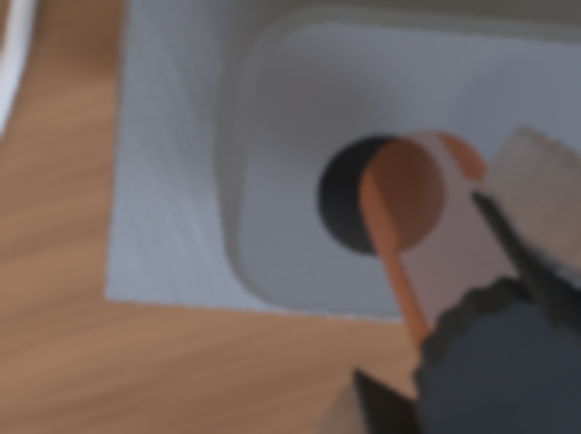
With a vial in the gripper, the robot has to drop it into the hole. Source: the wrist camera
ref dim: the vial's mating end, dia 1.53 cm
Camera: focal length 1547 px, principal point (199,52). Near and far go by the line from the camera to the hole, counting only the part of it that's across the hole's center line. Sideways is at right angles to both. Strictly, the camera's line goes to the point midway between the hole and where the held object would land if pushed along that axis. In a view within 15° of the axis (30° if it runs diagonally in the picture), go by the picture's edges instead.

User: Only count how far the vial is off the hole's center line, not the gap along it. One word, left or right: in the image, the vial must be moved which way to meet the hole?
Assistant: left
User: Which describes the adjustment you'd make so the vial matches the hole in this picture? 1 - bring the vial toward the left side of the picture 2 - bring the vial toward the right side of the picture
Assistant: 1
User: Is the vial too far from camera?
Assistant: No
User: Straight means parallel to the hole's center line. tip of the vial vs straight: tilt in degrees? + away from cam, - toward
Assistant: +4°
